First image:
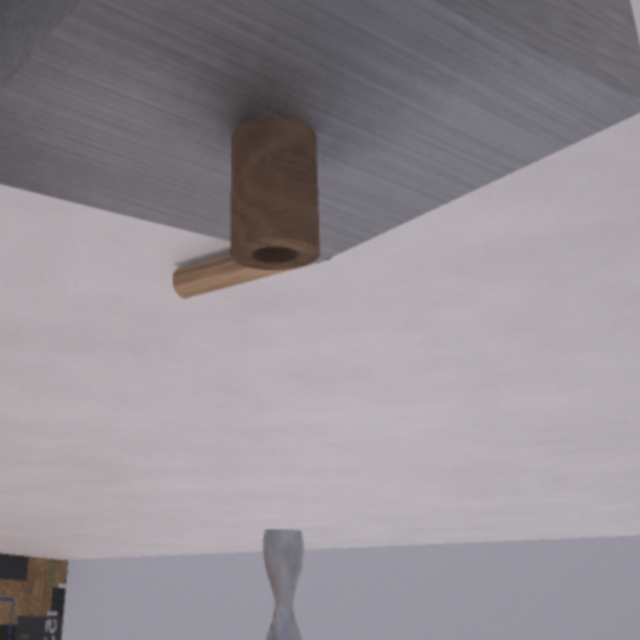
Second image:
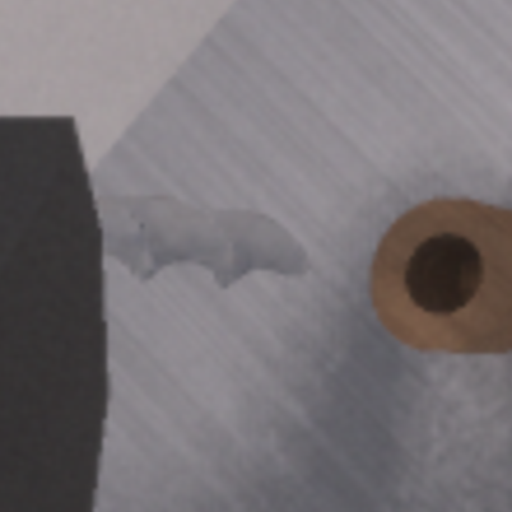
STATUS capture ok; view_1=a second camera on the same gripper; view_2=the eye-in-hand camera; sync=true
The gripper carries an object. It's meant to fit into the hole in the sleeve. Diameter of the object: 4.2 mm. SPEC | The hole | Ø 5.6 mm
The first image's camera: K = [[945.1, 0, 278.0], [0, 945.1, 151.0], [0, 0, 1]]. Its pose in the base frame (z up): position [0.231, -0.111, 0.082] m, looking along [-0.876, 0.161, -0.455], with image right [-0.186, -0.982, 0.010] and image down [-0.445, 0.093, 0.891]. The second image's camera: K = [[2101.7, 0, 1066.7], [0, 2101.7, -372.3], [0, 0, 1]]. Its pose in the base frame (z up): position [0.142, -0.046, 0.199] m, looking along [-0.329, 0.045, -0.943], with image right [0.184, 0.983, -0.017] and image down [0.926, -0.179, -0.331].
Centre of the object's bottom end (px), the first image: (283, 530)
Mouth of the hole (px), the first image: (275, 254)
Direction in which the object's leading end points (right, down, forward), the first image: [-0.01, -0.89, 0.46]
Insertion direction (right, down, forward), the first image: [-0.01, -0.89, 0.45]
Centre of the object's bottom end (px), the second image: (277, 254)
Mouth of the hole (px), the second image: (444, 273)
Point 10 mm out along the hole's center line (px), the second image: (399, 267)
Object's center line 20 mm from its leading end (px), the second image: (126, 235)
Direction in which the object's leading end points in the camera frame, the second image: [0.01, 0.33, 0.95]
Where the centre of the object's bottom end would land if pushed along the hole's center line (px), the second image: (435, 275)
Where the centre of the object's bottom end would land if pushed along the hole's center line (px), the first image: (280, 254)
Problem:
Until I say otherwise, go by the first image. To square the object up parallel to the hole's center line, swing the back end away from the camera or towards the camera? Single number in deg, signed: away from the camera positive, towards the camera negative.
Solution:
0
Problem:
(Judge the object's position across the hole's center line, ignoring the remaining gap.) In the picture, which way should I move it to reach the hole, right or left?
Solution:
left
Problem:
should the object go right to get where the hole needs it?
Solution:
no
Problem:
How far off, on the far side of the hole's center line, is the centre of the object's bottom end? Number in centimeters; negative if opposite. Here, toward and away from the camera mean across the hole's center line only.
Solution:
-0.01
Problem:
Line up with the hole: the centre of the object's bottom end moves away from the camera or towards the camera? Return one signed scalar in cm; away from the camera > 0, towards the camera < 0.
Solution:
0.01
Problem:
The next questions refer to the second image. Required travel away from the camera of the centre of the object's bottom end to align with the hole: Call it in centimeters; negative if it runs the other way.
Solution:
-0.06
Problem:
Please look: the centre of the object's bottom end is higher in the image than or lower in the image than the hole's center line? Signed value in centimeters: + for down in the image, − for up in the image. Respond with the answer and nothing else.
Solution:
0.02
